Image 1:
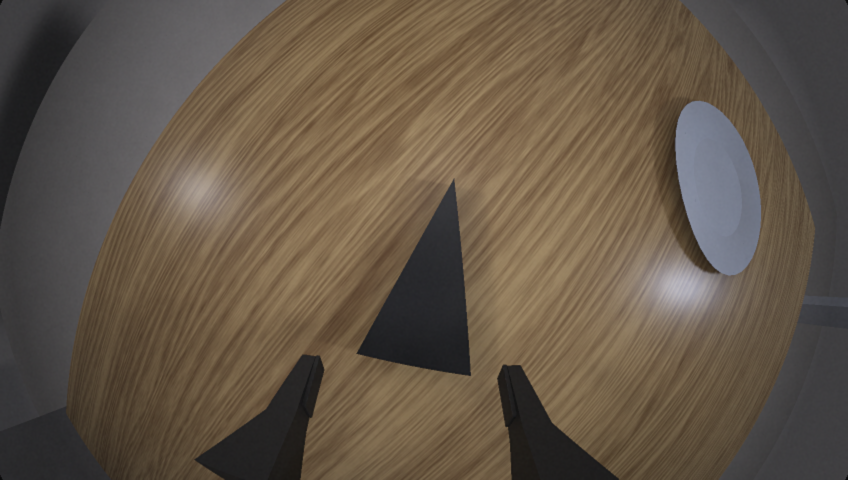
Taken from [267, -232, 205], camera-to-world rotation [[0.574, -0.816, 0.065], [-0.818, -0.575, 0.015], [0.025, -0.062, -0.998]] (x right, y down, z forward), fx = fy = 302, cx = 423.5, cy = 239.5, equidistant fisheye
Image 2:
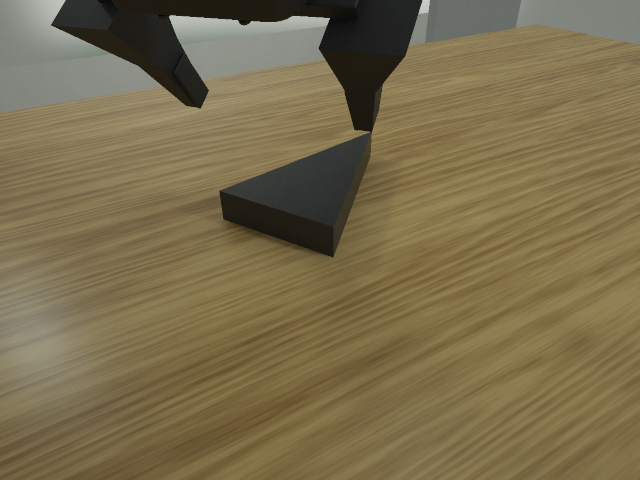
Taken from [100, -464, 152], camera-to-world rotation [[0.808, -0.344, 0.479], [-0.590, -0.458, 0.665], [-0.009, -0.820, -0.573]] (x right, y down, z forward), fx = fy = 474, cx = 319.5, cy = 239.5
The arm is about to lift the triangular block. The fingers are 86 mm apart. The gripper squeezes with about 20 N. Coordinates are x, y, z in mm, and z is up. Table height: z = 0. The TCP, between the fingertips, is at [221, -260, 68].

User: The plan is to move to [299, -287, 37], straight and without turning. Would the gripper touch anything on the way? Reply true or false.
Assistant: false
